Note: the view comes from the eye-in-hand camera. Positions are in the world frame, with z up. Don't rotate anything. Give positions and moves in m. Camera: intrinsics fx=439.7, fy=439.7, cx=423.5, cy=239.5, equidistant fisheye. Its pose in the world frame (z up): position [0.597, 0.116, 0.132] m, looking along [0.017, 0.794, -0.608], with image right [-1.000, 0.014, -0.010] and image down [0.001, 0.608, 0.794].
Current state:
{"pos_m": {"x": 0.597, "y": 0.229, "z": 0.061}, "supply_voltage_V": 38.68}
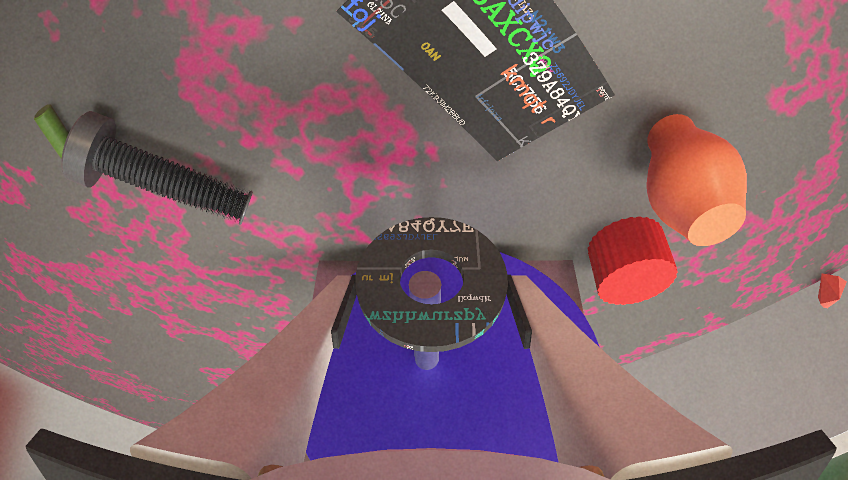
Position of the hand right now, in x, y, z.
{"x": 0.597, "y": 0.229, "z": 0.061}

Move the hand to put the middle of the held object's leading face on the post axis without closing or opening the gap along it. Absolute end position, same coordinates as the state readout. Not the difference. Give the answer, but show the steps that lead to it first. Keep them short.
Now at {"x": 0.597, "y": 0.229, "z": 0.061}
Move by {"x": 0.002, "y": 0.000, "z": 0.000}
x: 0.597 + 0.002 = 0.599
y: 0.229 + 0.000 = 0.229
z: 0.061 + 0.000 = 0.061
Final answer: {"x": 0.599, "y": 0.229, "z": 0.061}

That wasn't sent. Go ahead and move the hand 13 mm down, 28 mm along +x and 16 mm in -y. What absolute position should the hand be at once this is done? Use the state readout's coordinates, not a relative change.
{"x": 0.625, "y": 0.213, "z": 0.048}
